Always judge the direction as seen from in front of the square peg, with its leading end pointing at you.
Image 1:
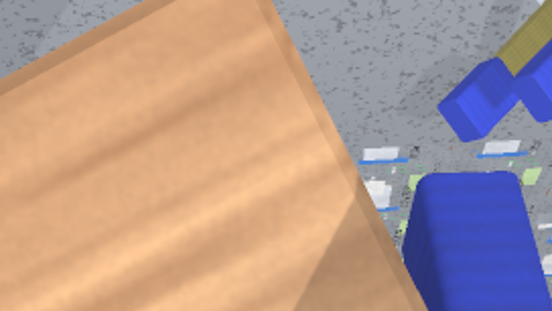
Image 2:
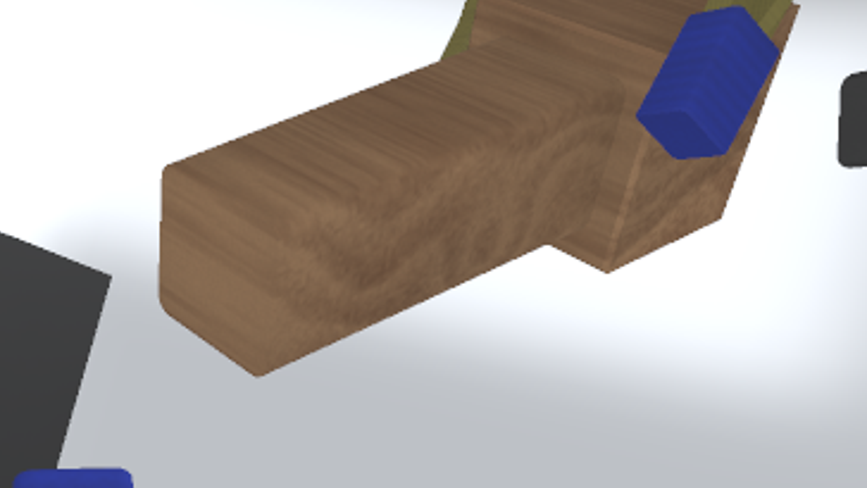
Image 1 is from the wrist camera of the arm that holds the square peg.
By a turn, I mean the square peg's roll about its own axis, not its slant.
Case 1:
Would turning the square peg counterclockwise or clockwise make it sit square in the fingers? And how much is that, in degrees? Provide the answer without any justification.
counterclockwise, 26°

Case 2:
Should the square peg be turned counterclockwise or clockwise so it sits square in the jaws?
counterclockwise
